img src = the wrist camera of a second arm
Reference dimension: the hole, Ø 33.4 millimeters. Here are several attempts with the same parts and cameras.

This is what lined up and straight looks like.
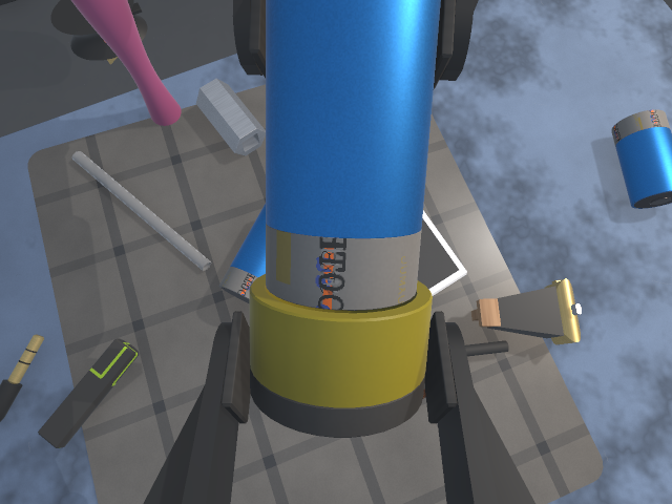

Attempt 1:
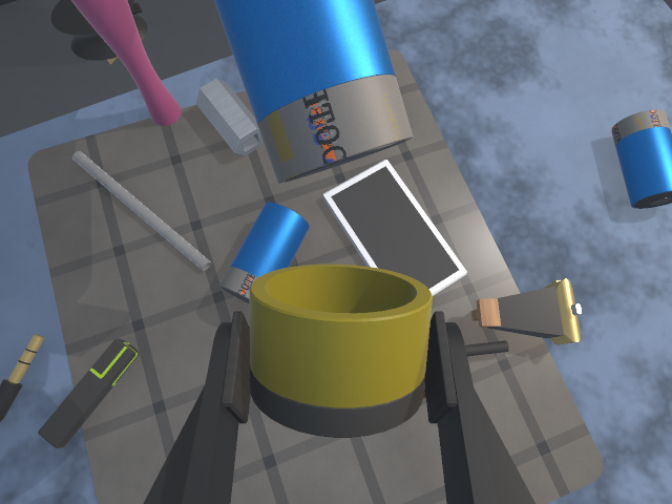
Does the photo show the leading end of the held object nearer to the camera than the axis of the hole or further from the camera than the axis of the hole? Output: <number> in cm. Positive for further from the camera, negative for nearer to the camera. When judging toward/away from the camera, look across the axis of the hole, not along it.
1.18
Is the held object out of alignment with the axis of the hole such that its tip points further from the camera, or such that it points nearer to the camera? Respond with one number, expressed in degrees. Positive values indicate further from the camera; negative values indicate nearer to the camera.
-2
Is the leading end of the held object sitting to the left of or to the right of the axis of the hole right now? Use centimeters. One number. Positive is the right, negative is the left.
-0.02

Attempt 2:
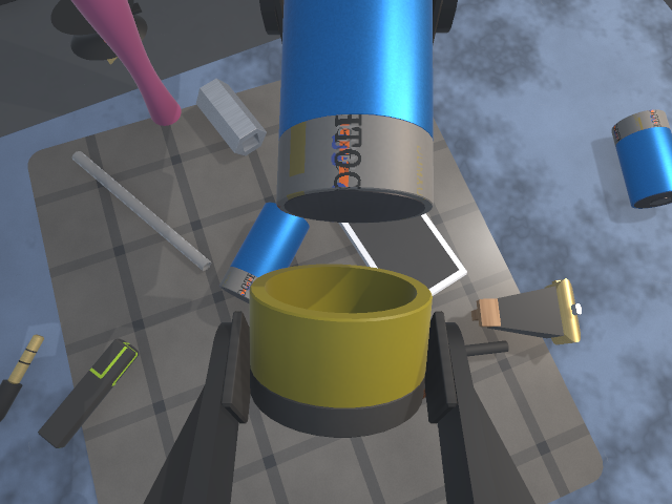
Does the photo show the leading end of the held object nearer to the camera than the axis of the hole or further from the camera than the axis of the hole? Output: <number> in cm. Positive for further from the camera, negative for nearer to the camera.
0.02
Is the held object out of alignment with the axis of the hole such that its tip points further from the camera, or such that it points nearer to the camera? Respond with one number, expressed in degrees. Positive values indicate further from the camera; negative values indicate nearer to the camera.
-19
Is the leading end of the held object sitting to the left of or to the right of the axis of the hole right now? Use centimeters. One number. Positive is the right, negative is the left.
0.22

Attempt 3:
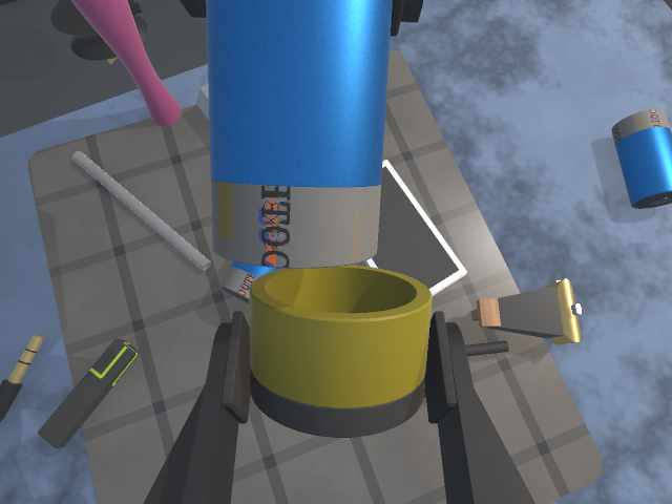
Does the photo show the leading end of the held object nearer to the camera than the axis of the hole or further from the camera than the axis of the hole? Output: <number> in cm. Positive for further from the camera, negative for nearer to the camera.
-0.51
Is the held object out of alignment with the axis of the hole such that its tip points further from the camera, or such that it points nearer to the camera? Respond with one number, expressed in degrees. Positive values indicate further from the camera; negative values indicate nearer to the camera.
0
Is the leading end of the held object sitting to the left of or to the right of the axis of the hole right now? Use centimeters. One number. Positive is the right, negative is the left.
-0.97

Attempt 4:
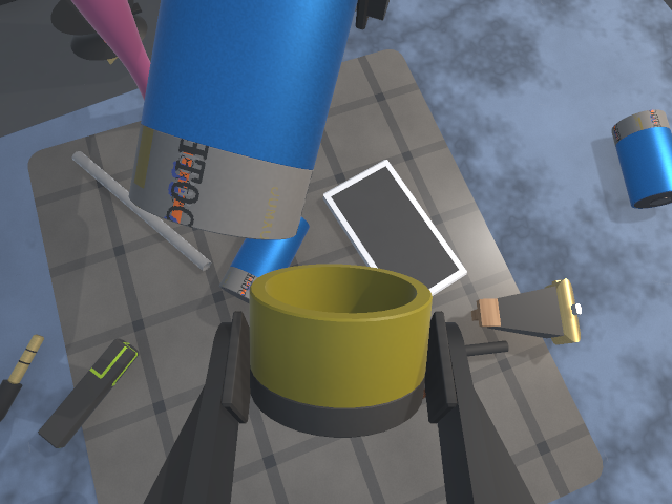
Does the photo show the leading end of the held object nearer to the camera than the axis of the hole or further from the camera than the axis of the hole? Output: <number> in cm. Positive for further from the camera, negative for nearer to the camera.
-0.16
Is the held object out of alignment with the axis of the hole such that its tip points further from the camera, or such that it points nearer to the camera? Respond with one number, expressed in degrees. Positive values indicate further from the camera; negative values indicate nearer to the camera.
2
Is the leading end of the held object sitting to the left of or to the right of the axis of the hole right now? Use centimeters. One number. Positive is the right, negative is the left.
-2.61

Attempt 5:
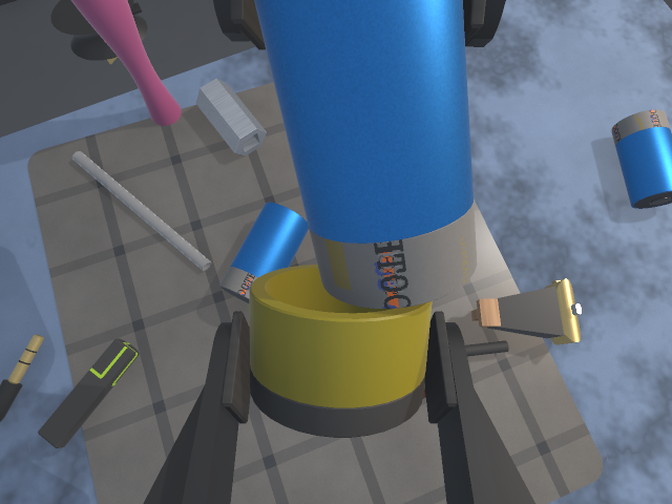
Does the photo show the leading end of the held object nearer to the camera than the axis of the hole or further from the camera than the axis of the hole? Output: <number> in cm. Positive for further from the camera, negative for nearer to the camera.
-0.05
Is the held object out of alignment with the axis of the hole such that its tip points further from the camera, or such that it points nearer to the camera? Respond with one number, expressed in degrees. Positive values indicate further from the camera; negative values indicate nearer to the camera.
14
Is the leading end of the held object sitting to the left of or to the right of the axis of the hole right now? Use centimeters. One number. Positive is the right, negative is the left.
1.19

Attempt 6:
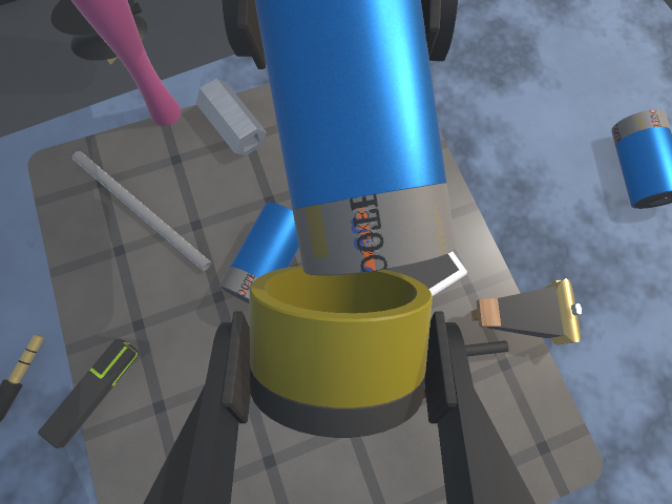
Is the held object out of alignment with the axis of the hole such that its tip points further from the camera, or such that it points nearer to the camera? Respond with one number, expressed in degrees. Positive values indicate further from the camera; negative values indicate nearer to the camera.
-6
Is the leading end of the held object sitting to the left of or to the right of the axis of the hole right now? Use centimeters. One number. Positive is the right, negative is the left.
0.79

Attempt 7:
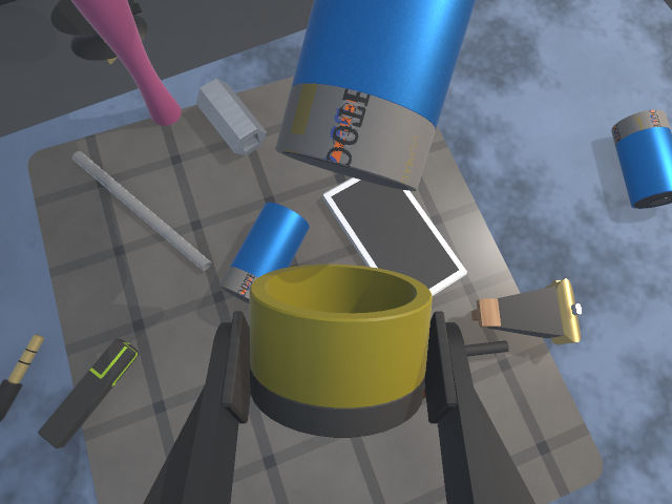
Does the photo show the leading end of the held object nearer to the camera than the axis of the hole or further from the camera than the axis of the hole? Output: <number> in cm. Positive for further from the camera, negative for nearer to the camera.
0.77
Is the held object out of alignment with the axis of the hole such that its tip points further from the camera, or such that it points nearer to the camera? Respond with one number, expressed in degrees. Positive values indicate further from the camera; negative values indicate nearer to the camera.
-5
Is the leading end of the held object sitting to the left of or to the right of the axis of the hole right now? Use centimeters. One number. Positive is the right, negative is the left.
0.00
